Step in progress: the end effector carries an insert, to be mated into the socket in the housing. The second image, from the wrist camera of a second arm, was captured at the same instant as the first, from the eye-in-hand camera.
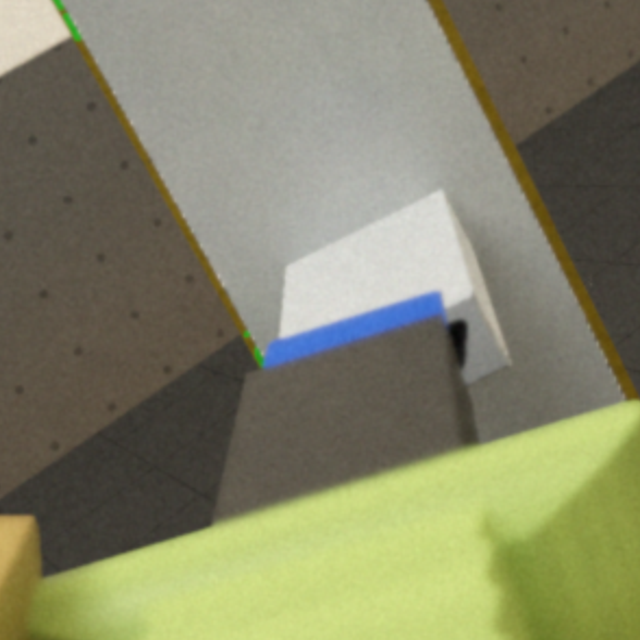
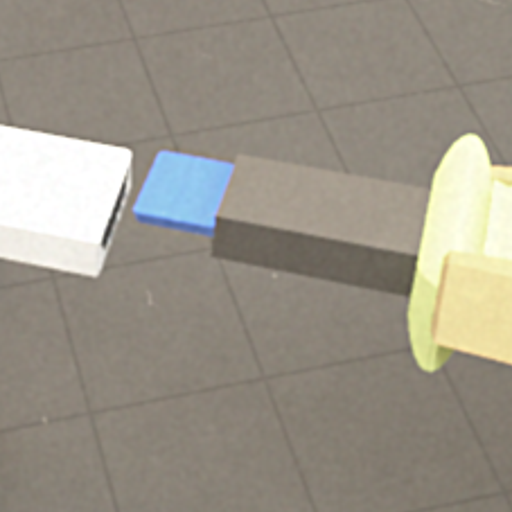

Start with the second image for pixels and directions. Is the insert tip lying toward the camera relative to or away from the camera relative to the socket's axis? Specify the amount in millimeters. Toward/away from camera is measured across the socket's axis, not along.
6 mm toward

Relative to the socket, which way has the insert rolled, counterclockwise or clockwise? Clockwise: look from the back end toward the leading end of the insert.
Clockwise

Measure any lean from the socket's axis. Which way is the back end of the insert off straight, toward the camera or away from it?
Toward the camera, by 1.6°.

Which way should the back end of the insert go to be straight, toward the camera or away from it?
Away from the camera, by 1.6°.
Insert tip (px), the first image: (360, 334)
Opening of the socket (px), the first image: (393, 377)
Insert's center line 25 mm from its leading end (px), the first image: (358, 439)
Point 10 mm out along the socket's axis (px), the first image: (397, 416)
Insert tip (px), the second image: (146, 189)
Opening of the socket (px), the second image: (114, 213)
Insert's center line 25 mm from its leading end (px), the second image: (286, 216)
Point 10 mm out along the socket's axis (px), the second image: (168, 223)
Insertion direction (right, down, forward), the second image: [-0.96, -0.19, 0.19]
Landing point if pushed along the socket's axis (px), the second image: (114, 183)
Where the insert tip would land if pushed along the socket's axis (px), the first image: (359, 314)

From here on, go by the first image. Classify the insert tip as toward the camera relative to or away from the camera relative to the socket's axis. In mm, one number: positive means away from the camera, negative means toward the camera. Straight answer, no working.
-7

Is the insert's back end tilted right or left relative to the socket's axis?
Left

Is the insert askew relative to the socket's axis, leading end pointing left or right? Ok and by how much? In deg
1.5 degrees right

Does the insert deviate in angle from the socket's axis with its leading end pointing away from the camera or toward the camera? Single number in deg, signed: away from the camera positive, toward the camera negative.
0.6
